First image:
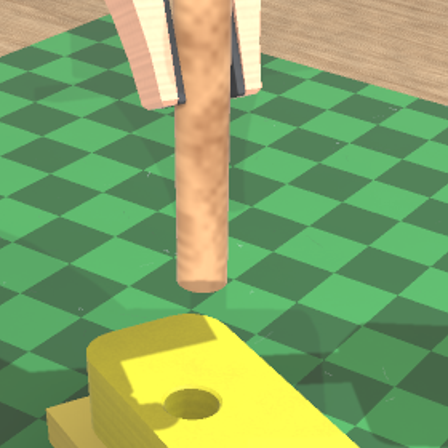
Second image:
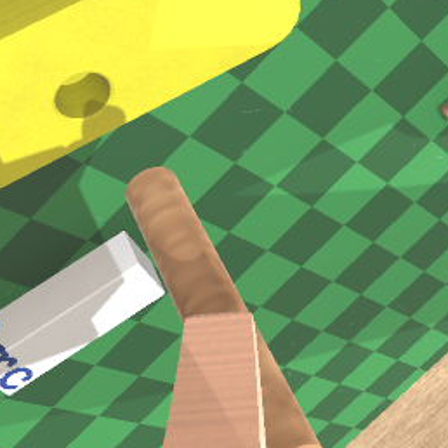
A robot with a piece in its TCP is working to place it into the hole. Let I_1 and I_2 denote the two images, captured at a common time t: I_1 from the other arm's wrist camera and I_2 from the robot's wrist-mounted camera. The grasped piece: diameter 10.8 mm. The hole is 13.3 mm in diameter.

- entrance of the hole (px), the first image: [191, 401]
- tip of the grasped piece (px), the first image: [202, 280]
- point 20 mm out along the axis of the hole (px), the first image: [191, 328]
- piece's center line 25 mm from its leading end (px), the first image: [202, 168]
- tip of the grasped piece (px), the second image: [150, 187]
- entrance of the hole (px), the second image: [84, 97]
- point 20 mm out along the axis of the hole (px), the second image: [109, 153]
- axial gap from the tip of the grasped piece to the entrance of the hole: 34 mm
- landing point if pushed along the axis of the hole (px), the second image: [101, 88]
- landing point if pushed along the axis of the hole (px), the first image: [202, 411]
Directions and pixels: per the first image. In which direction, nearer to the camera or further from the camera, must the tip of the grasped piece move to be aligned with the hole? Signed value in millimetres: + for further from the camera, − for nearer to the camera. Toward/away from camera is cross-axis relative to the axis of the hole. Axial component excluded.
4
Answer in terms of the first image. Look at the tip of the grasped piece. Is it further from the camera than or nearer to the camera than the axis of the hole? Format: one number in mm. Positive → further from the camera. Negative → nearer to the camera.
-4
